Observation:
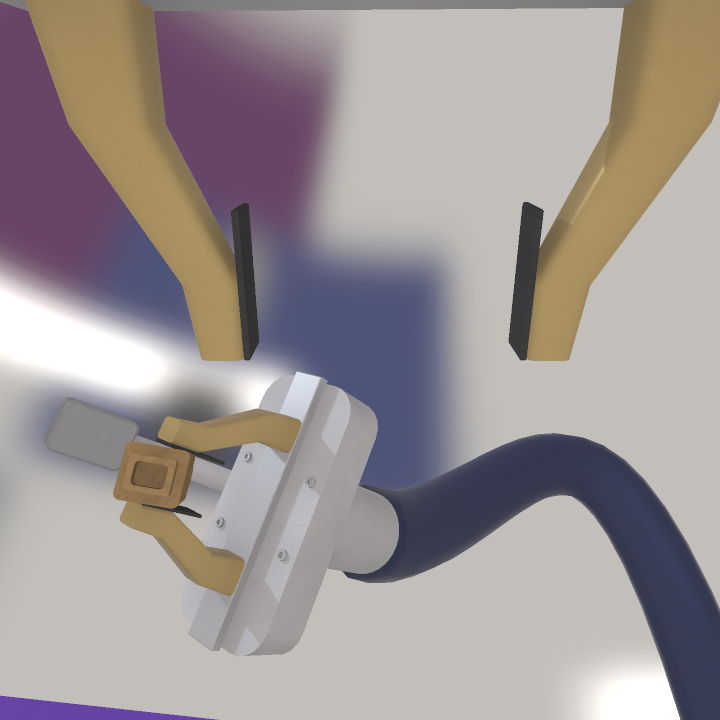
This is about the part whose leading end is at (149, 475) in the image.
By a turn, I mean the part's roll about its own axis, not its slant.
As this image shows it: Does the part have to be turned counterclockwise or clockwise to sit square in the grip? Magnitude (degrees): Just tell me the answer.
clockwise, 10°
